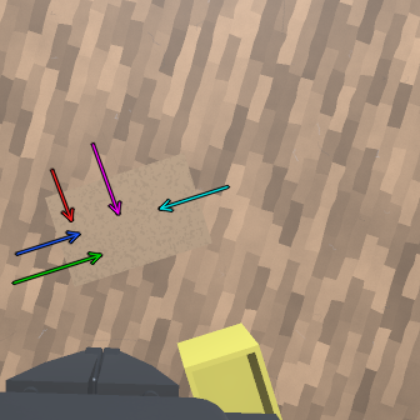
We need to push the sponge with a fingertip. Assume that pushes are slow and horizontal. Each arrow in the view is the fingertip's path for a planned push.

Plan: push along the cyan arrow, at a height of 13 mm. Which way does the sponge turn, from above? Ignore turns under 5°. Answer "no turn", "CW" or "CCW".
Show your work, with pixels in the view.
The push goes from (227, 186) to (160, 208).
In the view, it goes mostly left.
The center of mass is at (129, 218).
The push's line passes through the center of mass.
Pushing left, through the center of mass, slides it with almost no turn.
Answer: no turn
